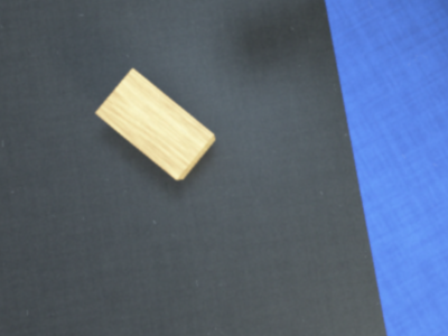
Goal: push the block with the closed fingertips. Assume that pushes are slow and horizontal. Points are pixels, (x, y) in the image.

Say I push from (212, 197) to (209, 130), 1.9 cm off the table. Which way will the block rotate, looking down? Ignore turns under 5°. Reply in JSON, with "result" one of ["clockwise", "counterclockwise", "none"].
{"result": "counterclockwise"}
